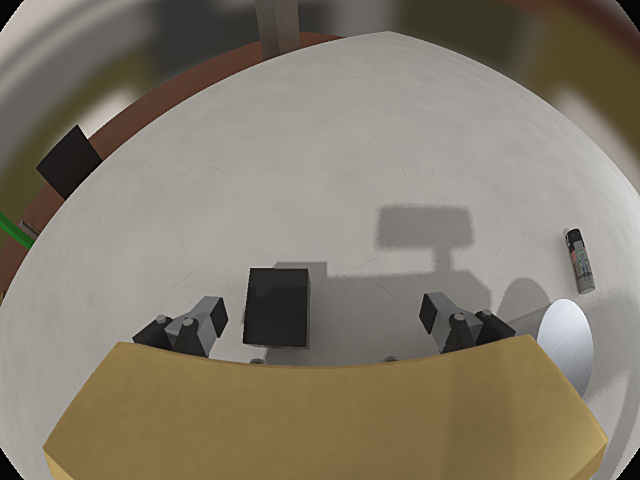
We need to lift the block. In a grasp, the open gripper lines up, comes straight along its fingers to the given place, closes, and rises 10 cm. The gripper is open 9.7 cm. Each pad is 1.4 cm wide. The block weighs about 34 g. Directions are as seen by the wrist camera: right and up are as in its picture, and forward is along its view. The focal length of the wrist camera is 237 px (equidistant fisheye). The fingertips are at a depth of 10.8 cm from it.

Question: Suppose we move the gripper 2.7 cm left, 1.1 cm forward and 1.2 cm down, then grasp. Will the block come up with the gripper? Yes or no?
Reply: Yes
